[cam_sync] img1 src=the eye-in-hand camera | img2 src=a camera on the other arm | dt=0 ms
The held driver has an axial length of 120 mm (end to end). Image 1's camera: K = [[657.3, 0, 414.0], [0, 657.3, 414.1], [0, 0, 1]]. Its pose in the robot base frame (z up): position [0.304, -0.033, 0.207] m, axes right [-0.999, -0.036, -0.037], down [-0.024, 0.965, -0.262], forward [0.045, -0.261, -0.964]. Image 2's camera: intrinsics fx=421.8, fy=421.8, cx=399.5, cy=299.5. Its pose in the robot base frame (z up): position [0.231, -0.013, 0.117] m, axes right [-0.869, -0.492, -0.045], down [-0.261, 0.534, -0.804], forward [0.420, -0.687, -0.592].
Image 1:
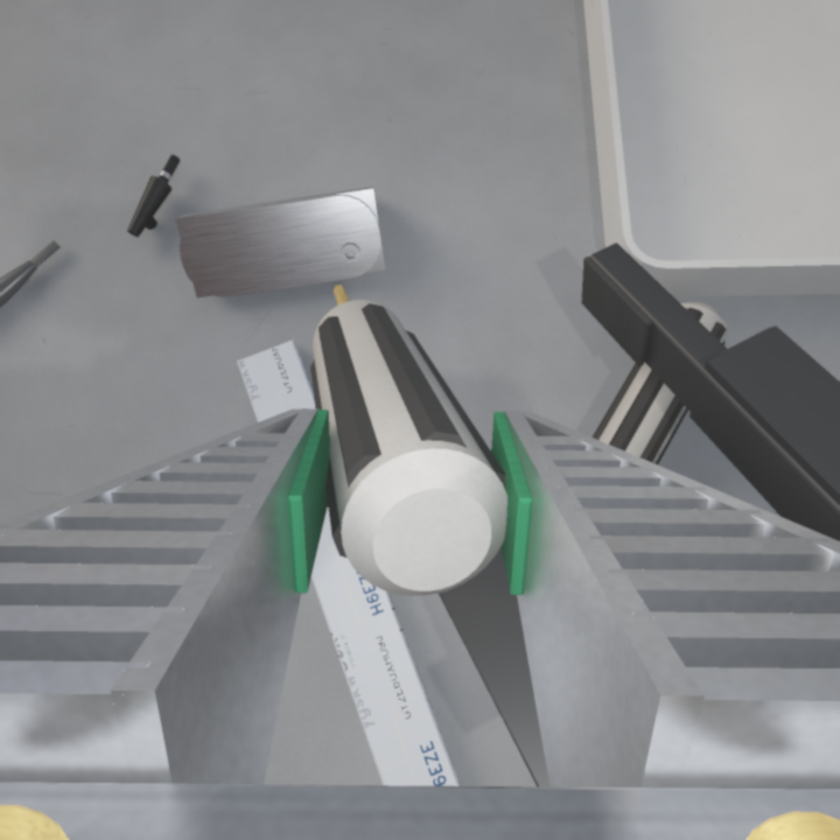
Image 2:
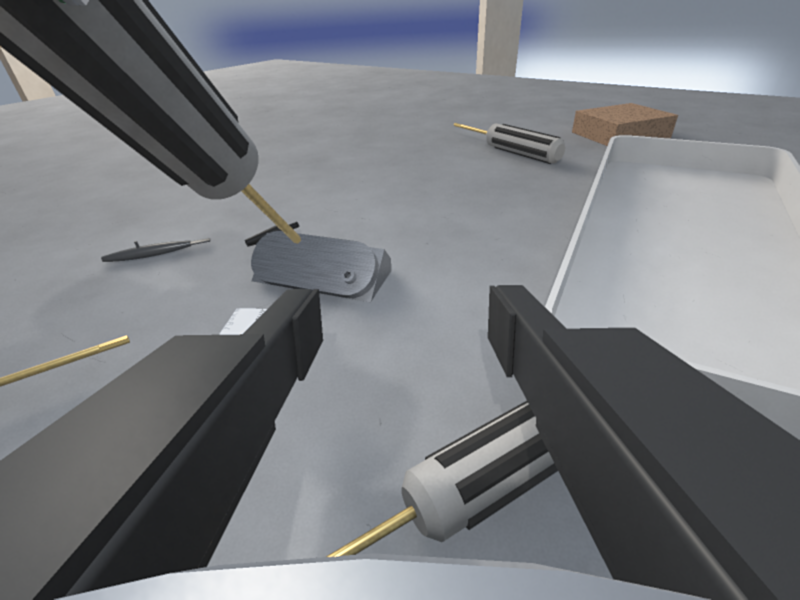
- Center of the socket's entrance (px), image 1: (350, 253)
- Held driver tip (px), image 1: (339, 289)
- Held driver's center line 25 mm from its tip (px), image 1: (347, 313)
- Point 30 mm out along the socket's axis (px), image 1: (347, 271)
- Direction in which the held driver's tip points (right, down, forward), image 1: [-0.19, -0.39, 0.90]
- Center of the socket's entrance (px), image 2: (347, 274)
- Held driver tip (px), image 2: (297, 240)
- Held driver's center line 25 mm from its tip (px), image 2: (267, 210)
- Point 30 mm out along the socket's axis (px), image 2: (320, 250)
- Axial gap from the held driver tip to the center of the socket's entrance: 43.9 mm
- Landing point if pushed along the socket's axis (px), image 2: (342, 278)
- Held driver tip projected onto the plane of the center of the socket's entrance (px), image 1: (345, 260)
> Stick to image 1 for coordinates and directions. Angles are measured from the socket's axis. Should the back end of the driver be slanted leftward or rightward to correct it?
It should be slanted leftward.
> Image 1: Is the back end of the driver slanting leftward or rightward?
It slants rightward.
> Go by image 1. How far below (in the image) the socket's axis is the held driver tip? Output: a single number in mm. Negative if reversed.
2.3
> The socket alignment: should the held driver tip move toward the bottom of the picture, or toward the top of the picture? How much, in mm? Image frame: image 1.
2.3 mm up
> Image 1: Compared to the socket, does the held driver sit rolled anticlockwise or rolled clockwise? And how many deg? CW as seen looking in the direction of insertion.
Can't tell exactly from this view: probably between 11 degrees clockwise and 19 degrees anticlockwise. A closer look or another angle would help.
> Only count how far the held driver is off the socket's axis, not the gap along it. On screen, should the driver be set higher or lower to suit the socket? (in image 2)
higher
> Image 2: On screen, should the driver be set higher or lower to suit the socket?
higher
